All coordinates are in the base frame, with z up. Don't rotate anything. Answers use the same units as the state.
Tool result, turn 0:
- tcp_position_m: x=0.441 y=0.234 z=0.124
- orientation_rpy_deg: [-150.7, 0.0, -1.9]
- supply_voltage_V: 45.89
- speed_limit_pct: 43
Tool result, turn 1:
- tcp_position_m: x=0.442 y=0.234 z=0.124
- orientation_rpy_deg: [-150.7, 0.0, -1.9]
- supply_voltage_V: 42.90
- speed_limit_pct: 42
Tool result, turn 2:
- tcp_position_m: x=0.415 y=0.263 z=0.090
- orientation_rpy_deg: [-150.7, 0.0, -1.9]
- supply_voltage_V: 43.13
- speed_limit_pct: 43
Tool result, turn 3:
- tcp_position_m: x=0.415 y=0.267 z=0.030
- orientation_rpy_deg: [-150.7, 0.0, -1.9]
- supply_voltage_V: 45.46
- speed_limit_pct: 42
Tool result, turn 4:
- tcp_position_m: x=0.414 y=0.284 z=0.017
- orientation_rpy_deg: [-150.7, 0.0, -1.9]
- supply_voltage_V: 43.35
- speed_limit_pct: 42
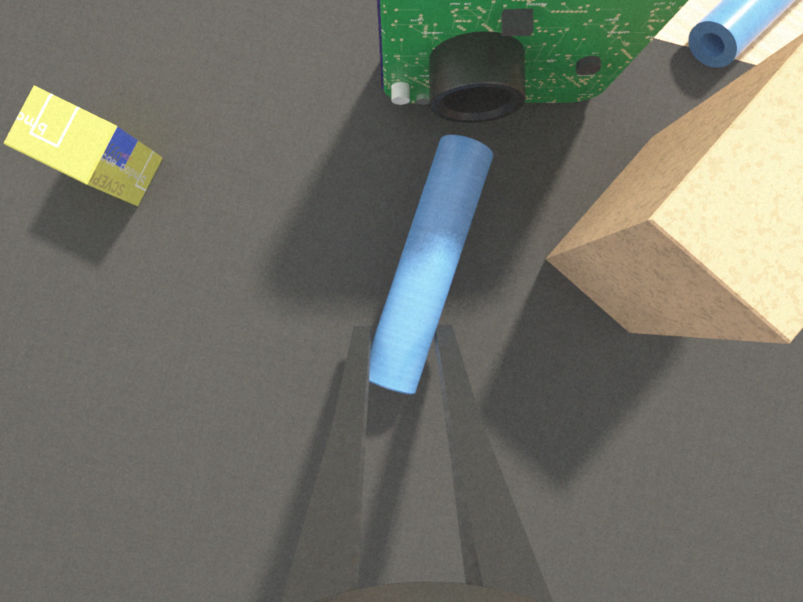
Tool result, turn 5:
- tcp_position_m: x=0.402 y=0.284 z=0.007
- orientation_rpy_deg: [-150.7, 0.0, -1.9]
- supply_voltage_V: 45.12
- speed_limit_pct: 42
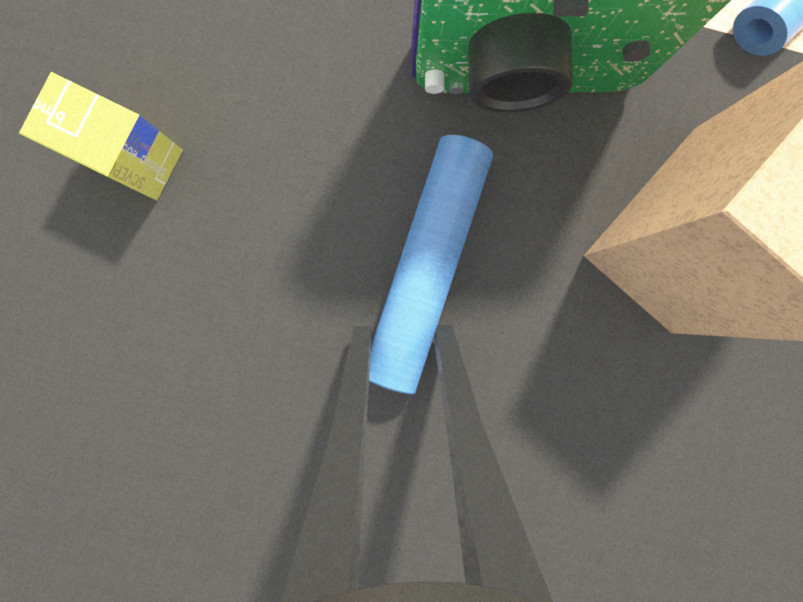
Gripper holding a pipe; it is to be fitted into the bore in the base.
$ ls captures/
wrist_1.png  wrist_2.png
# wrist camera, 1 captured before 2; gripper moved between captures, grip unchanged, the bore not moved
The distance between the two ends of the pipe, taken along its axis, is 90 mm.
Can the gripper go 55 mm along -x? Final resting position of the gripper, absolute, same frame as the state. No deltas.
x=0.347 y=0.284 z=0.007
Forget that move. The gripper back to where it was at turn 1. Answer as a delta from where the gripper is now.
x=0.040 y=-0.050 z=0.117
